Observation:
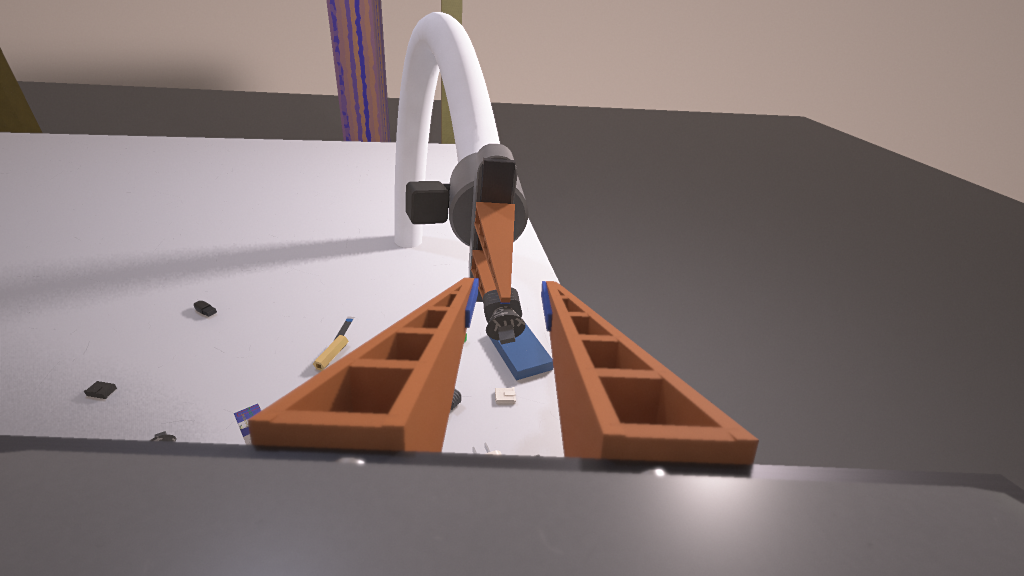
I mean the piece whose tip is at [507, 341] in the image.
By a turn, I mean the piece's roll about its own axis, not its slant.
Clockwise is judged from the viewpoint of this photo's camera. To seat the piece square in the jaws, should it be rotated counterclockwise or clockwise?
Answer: clockwise
